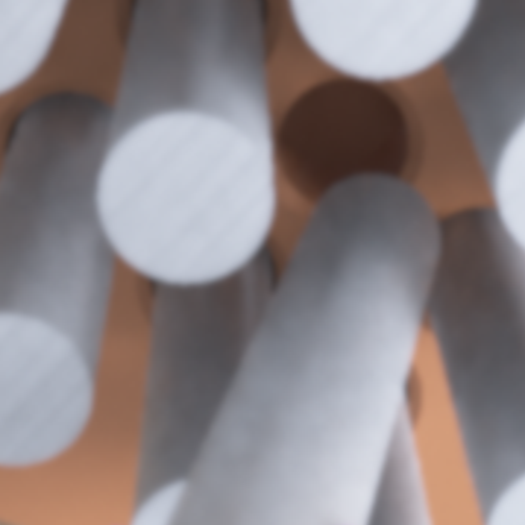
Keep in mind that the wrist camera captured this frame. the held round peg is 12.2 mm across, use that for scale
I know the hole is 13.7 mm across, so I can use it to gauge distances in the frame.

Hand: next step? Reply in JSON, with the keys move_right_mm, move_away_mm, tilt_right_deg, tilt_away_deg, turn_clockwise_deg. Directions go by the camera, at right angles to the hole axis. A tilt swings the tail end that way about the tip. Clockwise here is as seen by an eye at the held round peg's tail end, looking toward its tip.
{"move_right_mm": -1.1, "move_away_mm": -2.2, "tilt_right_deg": 11, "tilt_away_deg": 2, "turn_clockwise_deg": 0}
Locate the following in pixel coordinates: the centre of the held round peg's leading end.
(373, 239)
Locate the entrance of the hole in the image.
(343, 148)
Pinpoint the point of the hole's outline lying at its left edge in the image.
(278, 163)
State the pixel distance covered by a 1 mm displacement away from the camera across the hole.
9.7
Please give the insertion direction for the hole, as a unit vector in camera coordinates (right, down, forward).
[0.00, -0.51, 0.86]
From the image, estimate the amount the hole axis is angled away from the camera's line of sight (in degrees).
17°
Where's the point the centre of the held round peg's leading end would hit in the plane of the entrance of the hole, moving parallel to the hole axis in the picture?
(359, 167)
